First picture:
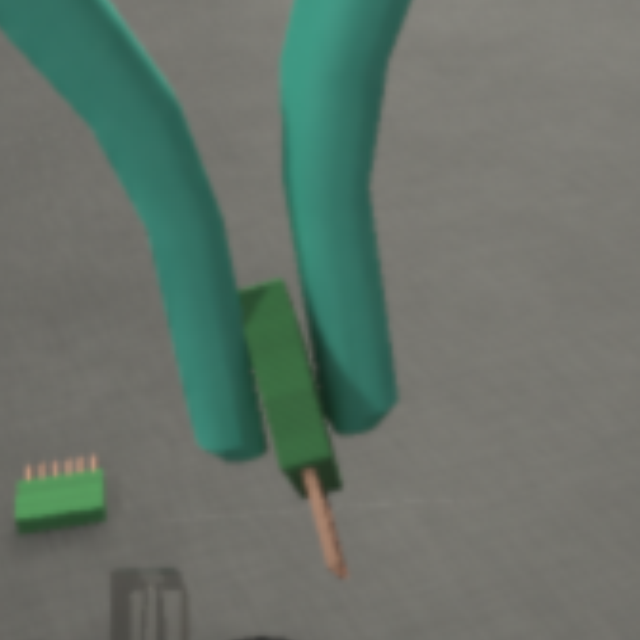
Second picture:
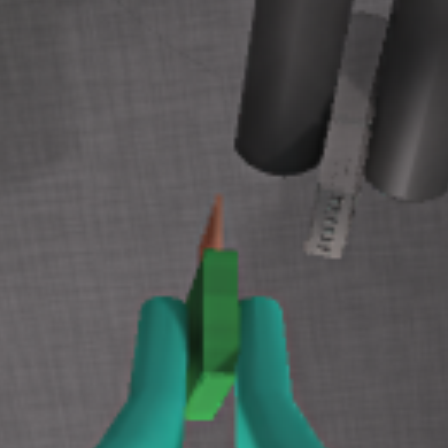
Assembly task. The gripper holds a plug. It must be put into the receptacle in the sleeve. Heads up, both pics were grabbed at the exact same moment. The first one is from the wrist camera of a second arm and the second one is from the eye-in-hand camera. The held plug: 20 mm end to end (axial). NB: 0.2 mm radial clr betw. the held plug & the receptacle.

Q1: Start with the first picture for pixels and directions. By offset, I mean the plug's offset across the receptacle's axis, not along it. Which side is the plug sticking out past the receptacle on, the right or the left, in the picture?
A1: right
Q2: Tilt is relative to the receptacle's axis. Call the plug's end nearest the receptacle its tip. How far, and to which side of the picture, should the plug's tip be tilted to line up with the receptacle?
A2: 13° to the left
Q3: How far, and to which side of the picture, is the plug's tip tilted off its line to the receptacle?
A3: 13° to the right
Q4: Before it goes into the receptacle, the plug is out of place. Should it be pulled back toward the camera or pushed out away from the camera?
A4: Pulled back
